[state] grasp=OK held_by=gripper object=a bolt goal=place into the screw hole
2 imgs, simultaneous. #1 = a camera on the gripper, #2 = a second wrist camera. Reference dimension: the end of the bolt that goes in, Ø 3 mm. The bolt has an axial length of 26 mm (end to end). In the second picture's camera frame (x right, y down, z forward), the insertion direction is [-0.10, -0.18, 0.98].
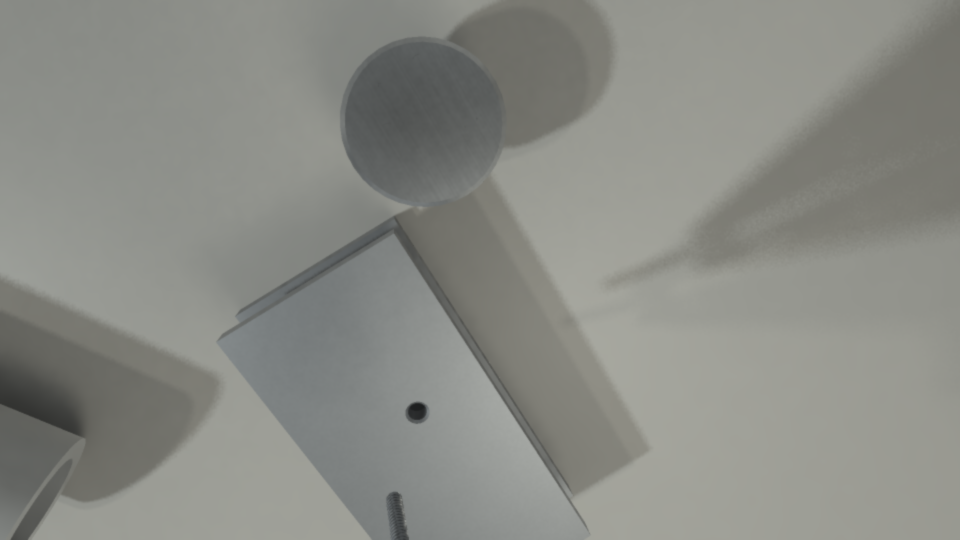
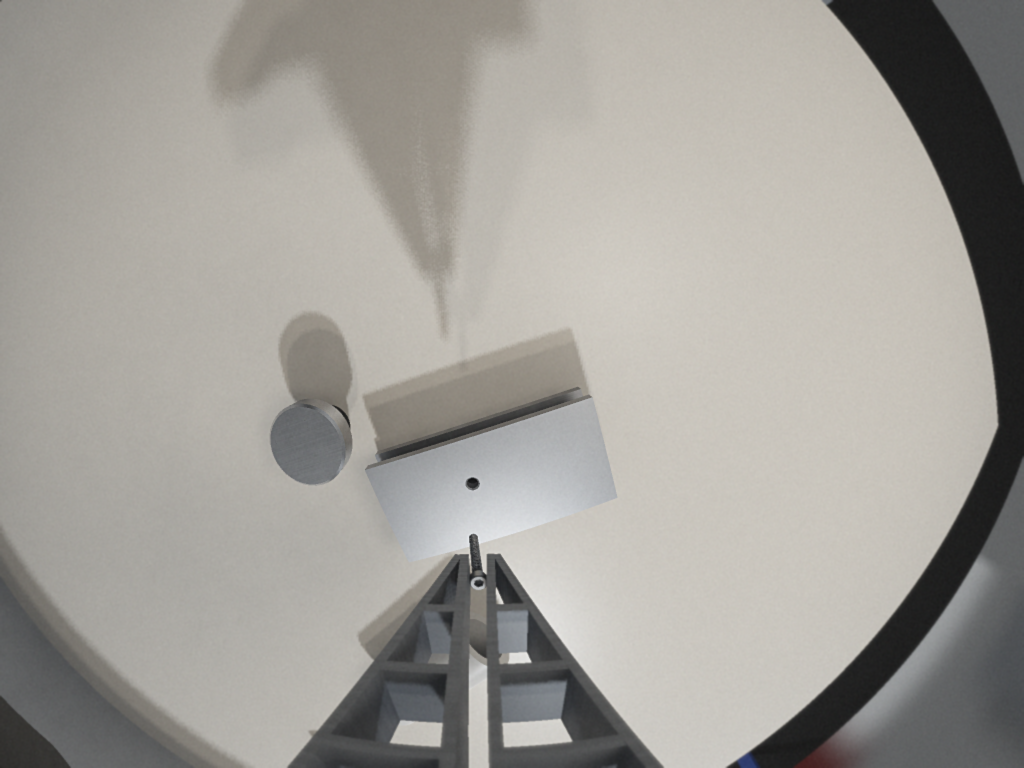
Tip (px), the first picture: [393, 498]
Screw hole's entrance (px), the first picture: [417, 412]
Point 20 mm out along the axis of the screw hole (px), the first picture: [420, 460]
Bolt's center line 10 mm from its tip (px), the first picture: [399, 534]
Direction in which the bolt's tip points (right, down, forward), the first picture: [-0.22, -0.28, 0.94]
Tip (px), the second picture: [473, 537]
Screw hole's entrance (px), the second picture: [472, 483]
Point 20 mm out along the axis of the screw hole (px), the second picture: [472, 508]
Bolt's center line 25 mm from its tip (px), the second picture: [478, 580]
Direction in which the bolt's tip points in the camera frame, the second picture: [-0.15, -0.10, 0.98]
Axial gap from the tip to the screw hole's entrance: 30 mm
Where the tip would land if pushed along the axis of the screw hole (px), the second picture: [473, 496]
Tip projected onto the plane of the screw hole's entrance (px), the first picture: [394, 419]
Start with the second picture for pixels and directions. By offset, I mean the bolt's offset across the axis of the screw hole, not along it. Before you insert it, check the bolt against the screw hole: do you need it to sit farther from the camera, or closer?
Closer
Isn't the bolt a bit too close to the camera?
No
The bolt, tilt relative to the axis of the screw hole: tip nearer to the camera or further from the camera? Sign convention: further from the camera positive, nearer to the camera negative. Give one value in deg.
+5
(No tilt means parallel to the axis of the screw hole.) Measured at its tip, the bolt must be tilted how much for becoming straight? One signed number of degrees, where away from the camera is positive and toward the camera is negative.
-5°
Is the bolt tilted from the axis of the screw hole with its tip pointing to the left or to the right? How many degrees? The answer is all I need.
Left, 3°
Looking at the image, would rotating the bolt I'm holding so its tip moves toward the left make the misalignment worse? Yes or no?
Yes
